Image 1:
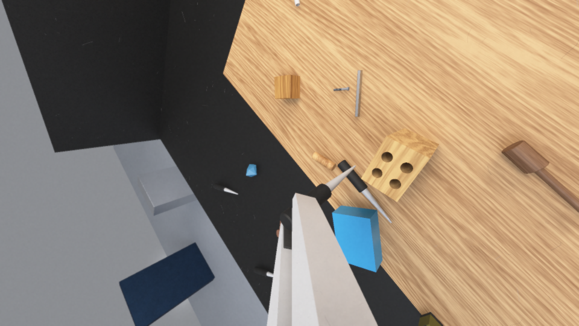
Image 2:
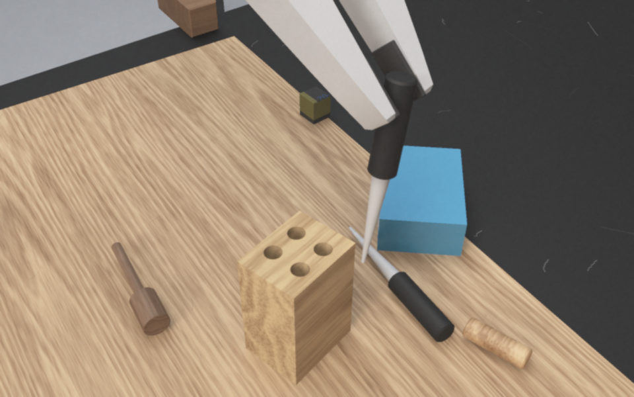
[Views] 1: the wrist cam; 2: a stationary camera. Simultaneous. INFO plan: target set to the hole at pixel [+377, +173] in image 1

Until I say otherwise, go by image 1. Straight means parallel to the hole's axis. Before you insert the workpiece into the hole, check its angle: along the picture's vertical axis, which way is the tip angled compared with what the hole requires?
Up
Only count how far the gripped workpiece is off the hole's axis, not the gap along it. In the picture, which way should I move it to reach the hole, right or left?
right
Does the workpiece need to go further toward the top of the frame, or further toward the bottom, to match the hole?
Further toward the bottom
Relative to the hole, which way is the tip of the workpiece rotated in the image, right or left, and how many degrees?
Right, 4.2 degrees
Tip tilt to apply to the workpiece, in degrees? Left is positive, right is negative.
+4.2°
